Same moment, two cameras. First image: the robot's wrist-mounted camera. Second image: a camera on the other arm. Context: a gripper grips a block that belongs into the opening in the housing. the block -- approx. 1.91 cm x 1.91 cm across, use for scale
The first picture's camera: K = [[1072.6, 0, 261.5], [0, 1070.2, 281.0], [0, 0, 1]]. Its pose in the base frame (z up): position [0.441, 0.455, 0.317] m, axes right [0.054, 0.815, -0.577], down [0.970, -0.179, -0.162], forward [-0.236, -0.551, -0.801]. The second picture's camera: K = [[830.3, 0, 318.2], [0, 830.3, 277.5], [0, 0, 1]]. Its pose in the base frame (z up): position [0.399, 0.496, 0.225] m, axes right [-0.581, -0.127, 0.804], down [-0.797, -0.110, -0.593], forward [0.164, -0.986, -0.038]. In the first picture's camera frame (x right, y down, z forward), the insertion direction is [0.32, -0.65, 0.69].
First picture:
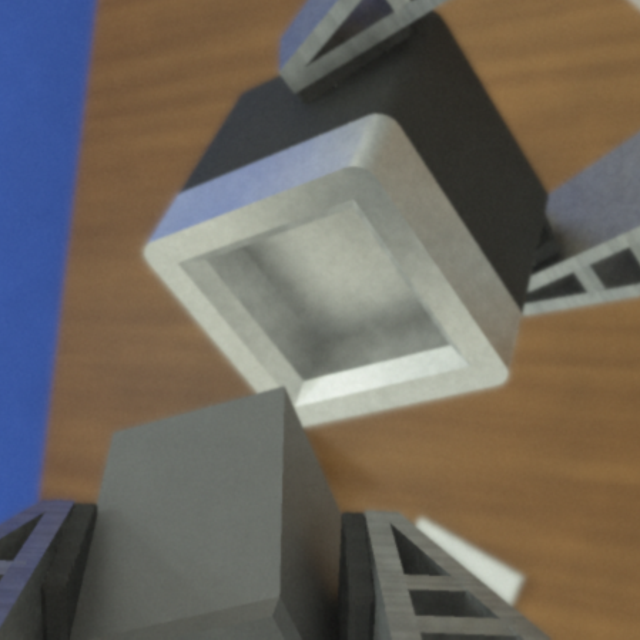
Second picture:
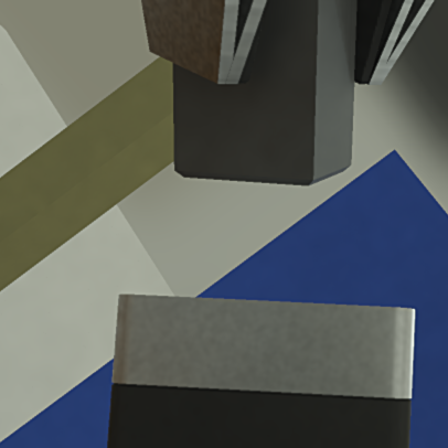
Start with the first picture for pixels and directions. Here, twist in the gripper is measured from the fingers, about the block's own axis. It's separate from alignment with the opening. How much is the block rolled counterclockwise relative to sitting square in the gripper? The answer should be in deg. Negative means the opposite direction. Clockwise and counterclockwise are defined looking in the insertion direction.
21
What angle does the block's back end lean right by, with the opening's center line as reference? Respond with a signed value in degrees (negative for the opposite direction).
13
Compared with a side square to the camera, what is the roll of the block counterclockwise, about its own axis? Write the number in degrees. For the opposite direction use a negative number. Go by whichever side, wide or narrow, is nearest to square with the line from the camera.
25
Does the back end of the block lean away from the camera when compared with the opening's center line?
No
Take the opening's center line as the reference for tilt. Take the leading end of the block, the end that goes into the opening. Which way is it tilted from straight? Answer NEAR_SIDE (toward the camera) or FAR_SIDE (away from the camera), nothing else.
FAR_SIDE
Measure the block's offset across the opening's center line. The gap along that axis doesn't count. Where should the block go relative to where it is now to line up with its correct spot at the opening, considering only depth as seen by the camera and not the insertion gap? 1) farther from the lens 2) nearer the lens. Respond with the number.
2
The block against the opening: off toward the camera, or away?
away
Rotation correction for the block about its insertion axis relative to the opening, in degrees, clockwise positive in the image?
-14
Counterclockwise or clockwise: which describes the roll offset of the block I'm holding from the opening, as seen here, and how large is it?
Clockwise, 14°.
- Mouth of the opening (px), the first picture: (321, 313)
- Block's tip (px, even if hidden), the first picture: (231, 469)
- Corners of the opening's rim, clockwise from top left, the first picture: (199, 270), (347, 219), (446, 357), (299, 392)
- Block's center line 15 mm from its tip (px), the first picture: (222, 575)
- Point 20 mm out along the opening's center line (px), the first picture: (266, 445)
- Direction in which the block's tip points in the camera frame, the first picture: [0.03, -0.54, 0.84]
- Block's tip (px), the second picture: (267, 174)
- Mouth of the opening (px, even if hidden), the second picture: (276, 310)
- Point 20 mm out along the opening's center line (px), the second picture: (285, 157)
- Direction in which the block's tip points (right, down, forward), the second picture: [-0.03, 0.97, 0.24]
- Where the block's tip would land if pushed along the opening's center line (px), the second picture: (259, 313)
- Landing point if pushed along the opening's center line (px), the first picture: (285, 344)
